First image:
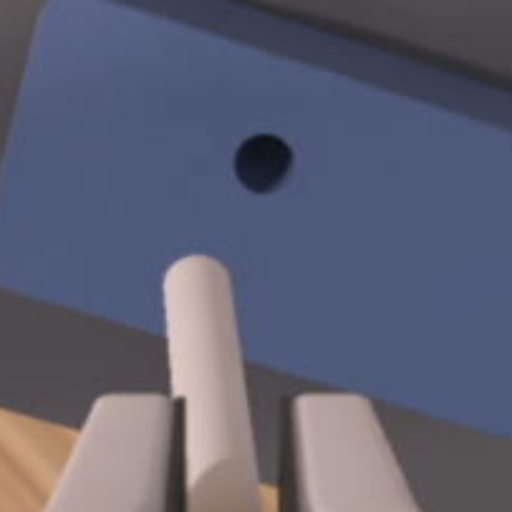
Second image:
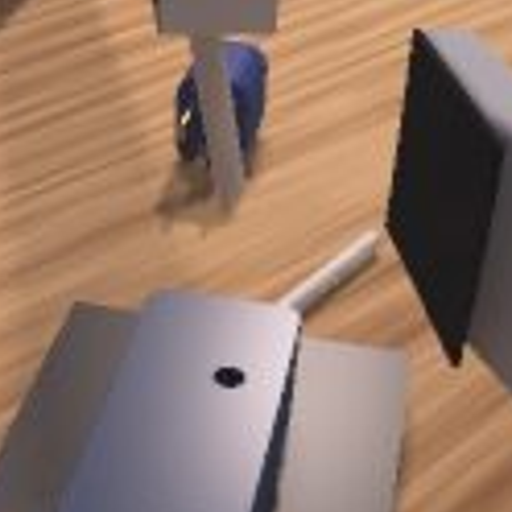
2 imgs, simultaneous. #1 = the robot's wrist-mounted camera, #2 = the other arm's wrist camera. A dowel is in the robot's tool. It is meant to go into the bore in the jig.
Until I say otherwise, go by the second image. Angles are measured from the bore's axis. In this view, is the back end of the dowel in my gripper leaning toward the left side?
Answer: Yes
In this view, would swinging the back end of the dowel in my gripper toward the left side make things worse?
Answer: Yes
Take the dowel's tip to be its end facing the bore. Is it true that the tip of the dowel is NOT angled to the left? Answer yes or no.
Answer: yes
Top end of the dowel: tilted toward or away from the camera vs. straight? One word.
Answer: toward
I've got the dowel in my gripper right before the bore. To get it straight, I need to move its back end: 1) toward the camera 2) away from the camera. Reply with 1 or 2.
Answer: 2
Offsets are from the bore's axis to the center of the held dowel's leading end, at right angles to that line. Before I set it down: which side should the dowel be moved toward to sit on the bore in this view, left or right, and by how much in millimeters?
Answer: Right, 3 millimeters
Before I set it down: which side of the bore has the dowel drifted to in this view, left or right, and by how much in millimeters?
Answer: Left, 3 millimeters
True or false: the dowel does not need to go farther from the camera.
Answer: True
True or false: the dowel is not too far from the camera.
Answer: False
